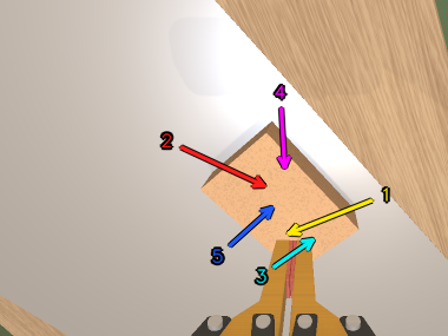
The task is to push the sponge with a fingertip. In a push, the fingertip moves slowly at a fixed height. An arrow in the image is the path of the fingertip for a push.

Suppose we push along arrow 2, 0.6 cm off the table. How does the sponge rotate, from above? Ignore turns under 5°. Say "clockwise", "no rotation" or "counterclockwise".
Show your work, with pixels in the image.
The push goes from [181, 147] to [263, 185].
In the image, it goes mostly right.
The center of mass is at [283, 200]. Projected to the push's height, it's at [284, 194].
The push's line passes through the center of mass.
Pushing right, through the center of mass, slides it with almost no turn.
Answer: no rotation
